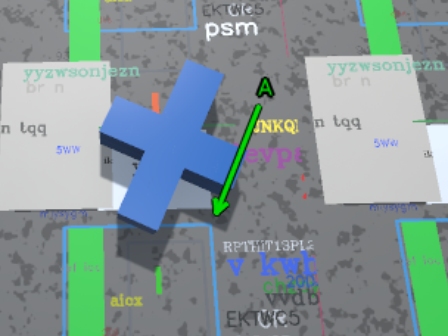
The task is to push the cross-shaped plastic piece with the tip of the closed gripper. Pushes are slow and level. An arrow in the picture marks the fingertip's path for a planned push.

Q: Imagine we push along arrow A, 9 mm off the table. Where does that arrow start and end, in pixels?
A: From (258, 106) to (216, 212)

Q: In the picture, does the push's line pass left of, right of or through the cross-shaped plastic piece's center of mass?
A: Right of it

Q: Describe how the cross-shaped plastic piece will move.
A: It slides, and turns clockwise by about 45° (seen from above).
